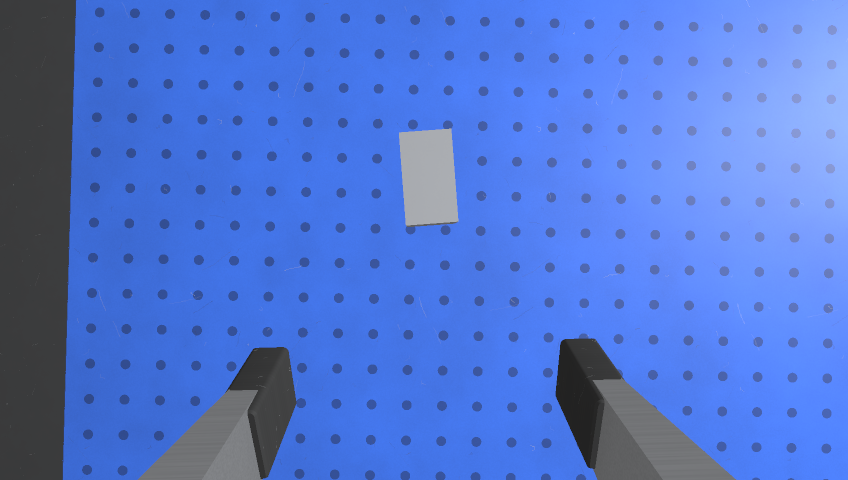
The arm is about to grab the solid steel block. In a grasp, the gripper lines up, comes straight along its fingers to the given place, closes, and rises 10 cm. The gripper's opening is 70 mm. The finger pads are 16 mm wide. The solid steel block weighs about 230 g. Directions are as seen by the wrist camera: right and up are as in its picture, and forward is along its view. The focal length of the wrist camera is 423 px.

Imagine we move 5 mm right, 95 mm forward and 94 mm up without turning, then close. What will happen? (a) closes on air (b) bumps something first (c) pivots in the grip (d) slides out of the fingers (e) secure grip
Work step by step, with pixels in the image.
Open fingertips: (363, 121) and (507, 118)
Their height above the table: 33 mm
Way in: clear.
Between the pads: nothing. They close 8 mm short of it.
Answer: a

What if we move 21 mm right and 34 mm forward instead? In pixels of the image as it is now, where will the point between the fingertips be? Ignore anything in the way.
(485, 341)

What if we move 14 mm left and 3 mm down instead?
(371, 384)

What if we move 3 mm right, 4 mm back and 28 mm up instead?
(437, 269)

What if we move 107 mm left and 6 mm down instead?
(23, 393)
